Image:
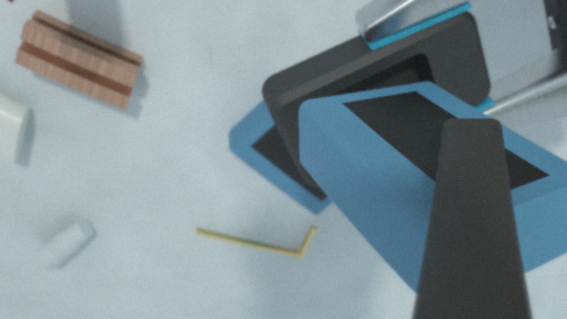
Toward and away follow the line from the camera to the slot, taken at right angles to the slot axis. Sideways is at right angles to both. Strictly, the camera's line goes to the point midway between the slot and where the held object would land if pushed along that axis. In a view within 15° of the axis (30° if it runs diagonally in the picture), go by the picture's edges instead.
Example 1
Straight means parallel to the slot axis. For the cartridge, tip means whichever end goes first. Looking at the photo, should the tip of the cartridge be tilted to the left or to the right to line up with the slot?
To the right.
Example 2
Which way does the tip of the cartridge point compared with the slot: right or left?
Left
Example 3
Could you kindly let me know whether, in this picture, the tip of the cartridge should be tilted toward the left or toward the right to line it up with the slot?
The tip should be tilted toward the right.
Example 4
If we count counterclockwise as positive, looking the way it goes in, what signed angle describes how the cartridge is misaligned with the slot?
-22°
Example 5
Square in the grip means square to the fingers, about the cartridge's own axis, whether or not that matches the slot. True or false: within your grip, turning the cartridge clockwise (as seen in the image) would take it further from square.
True
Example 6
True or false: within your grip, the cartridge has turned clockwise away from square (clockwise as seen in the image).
True
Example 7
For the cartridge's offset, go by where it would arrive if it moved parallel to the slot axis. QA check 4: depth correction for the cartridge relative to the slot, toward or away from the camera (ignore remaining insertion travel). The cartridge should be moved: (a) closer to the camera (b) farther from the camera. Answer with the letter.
b
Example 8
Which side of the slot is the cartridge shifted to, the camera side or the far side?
The camera side, 4.5 mm.
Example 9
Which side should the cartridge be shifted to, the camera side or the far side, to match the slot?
The far side, 4.5 mm.
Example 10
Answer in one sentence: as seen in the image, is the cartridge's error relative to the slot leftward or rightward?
Its error is leftward.
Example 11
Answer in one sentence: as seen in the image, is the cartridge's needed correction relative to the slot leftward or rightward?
Its needed correction is rightward.
